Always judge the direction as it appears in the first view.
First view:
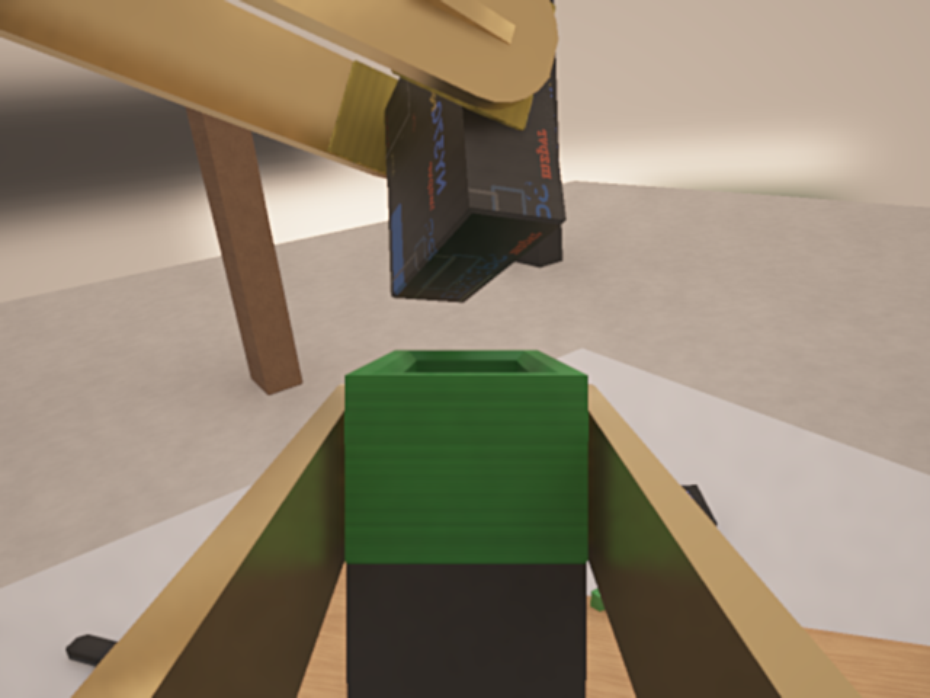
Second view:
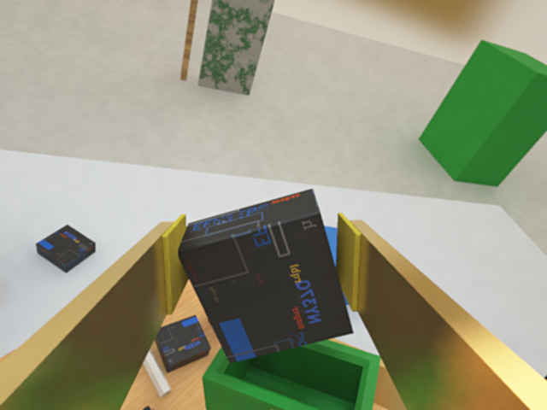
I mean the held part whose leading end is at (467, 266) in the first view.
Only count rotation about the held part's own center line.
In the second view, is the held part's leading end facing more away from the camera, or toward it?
Away
